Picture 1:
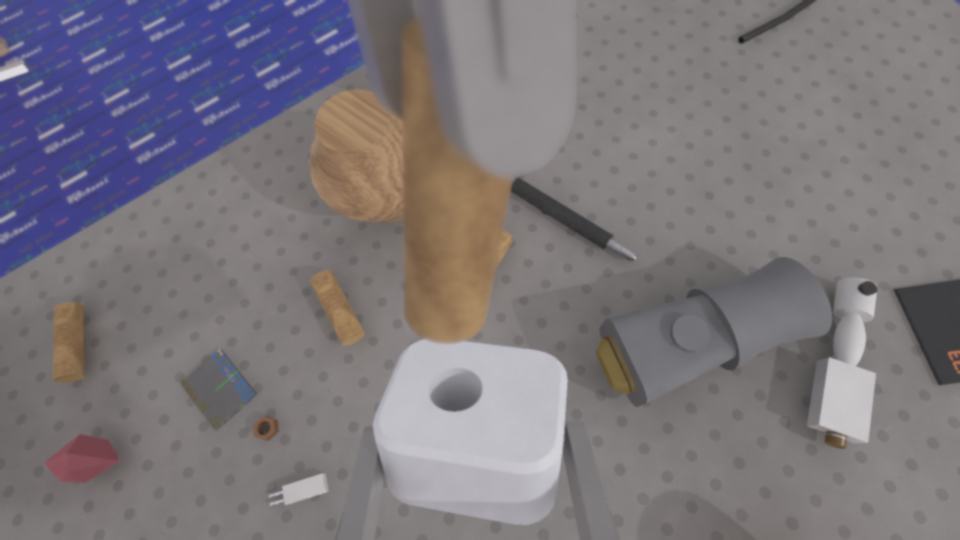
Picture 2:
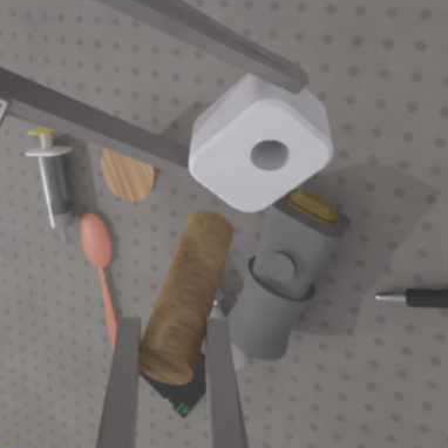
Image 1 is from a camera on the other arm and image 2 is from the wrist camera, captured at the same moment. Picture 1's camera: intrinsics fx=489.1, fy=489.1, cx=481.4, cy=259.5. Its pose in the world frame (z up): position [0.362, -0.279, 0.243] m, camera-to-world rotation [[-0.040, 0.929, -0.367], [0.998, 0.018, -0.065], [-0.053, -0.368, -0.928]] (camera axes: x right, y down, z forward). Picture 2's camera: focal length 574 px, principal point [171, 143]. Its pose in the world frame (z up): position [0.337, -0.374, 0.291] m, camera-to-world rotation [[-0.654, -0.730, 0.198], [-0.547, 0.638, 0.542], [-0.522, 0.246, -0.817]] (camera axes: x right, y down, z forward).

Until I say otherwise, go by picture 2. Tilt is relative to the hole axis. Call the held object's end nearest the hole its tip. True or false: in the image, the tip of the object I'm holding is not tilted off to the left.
True
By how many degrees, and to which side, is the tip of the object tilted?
11° to the right
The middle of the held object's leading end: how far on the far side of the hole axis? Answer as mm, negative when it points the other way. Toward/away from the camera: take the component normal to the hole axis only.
-8.9
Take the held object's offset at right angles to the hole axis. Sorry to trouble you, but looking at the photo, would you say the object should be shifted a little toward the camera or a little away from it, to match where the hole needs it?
away
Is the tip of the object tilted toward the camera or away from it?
toward
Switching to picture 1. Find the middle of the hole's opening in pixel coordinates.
[455, 388]
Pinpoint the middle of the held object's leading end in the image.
[445, 309]
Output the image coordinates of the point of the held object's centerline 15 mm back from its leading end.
[452, 233]
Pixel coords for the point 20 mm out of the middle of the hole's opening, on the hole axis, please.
[450, 325]
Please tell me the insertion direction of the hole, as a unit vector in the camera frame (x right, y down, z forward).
[0.02, 0.80, 0.60]
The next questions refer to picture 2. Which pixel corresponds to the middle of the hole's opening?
[269, 155]
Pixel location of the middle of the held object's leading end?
[210, 228]
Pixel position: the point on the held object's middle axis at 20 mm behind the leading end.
[188, 292]
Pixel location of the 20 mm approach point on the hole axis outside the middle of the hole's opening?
[272, 198]
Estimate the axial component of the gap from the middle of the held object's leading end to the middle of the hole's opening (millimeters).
41.3
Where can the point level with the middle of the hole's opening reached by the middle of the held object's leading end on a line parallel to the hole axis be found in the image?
[217, 132]
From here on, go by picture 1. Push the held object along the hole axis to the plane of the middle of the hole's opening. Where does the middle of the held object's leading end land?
[460, 465]
